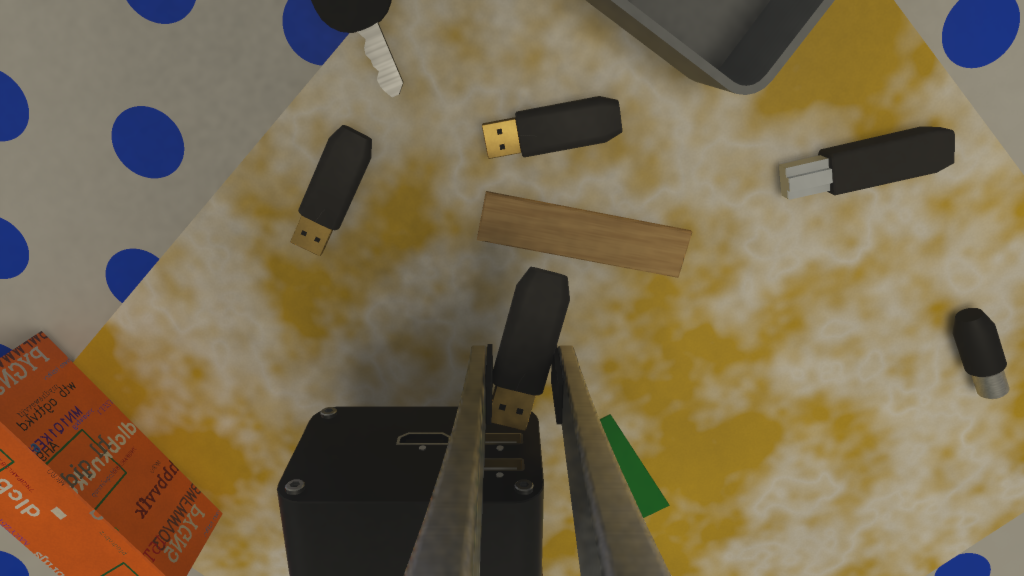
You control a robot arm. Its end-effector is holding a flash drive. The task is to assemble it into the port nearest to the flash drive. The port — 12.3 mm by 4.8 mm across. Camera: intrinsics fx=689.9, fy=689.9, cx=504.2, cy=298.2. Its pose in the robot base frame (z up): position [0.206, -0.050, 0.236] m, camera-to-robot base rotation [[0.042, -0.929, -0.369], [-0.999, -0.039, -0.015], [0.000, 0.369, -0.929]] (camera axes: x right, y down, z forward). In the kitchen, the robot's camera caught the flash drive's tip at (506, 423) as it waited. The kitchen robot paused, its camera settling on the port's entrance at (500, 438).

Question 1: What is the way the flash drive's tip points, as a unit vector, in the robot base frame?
[-0.97, 0.21, 0.15]
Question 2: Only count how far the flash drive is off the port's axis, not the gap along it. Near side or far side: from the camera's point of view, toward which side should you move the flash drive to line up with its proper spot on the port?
Near side
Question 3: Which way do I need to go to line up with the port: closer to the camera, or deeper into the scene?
Closer to the camera.
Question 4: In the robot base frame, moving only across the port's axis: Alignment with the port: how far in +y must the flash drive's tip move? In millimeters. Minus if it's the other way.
1.7
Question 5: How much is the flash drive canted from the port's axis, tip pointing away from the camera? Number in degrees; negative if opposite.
-9
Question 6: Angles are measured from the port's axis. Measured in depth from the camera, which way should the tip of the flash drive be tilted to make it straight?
Away from the camera
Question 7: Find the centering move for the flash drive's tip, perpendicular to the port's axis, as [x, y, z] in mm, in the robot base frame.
[-0.1, 1.7, 2.9]
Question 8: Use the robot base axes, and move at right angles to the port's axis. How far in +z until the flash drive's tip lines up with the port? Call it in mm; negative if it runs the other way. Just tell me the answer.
2.9
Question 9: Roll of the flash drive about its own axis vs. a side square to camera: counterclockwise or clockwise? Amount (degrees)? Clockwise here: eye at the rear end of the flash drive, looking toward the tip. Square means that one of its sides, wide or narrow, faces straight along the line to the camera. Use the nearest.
Counterclockwise, 7°
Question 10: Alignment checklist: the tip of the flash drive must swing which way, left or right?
right
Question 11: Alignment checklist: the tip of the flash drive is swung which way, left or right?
left
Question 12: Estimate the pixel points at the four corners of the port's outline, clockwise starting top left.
(479, 434), (520, 434), (521, 443), (479, 443)
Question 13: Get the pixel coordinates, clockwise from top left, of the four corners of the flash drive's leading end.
(486, 416), (524, 425), (525, 431), (486, 422)
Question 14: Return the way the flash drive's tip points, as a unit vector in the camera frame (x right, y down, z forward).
[-0.26, 0.94, 0.22]
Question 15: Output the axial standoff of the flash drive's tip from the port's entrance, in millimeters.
3.4 mm
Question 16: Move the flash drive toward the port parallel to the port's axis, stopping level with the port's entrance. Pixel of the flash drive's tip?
(506, 433)
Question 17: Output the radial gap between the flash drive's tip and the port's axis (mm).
3.4 mm
